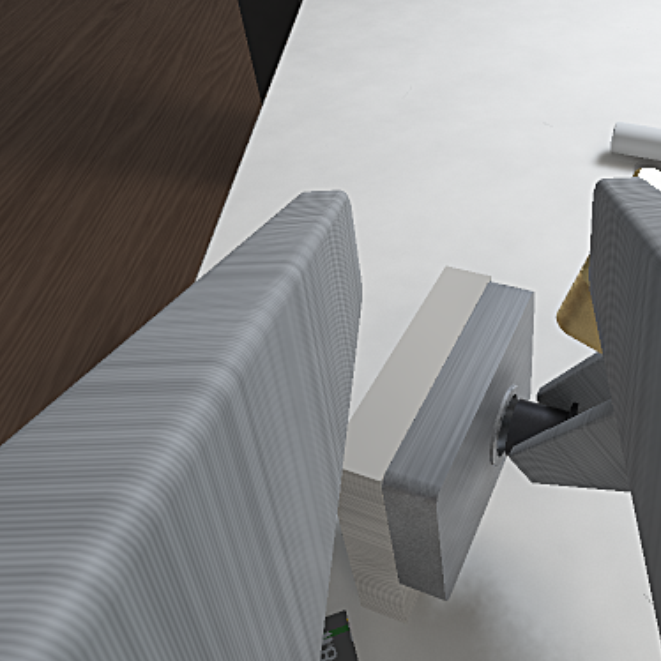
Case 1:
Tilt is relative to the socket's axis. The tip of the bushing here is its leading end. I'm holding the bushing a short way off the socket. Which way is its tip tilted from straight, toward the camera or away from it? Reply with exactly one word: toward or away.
toward
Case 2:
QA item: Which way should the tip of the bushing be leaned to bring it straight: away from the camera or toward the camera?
The tip should be leaned 3° away from the camera.
